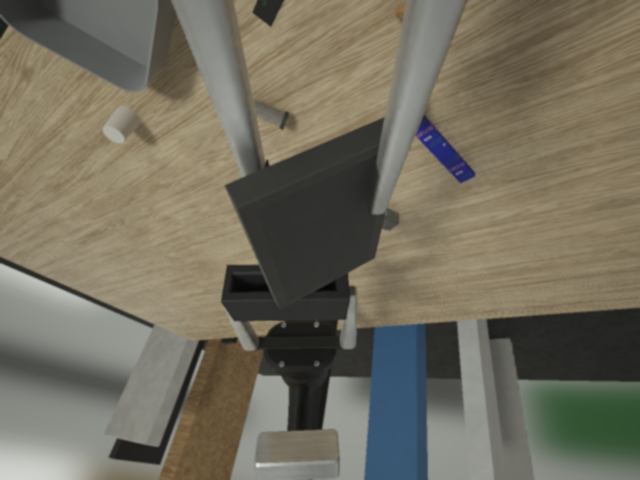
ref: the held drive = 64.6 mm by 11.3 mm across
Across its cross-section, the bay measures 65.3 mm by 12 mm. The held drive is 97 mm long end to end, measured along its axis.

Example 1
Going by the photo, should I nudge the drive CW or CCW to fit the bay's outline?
Nudge it 28.9° CW.

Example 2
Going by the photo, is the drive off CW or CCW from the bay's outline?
It's off 28.9° CCW.

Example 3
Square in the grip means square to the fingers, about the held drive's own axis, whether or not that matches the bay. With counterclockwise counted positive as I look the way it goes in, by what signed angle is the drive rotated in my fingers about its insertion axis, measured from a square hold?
28.8°

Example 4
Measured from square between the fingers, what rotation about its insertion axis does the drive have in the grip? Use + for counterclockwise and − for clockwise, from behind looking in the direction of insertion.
28.8°

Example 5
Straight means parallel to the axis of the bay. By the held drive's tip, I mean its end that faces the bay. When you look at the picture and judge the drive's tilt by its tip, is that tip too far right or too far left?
The tip is too far right.

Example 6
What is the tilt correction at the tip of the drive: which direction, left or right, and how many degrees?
Left, 1.8°

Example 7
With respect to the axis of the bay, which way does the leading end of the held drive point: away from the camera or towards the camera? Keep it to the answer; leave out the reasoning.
away

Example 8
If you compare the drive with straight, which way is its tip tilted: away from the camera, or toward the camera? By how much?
Away from the camera, 1.9 degrees

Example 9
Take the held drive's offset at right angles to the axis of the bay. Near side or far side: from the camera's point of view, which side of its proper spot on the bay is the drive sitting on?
Near side

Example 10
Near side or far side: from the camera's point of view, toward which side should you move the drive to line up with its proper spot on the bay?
Far side

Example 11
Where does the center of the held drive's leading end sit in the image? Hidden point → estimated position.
(324, 275)

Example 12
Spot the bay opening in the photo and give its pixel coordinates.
(284, 281)

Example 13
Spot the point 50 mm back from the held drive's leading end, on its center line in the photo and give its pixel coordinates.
(322, 231)

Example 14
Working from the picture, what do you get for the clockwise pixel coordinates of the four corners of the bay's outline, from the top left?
(233, 273), (336, 272), (336, 289), (231, 291)

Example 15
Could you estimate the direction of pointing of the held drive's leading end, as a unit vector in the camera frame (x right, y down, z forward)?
[0.03, 0.51, 0.86]

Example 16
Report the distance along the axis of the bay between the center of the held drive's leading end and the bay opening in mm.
11 mm

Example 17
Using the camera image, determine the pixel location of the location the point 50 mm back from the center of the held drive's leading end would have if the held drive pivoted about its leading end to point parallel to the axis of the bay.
(325, 227)

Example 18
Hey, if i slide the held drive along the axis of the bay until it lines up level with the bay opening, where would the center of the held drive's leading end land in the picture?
(324, 283)
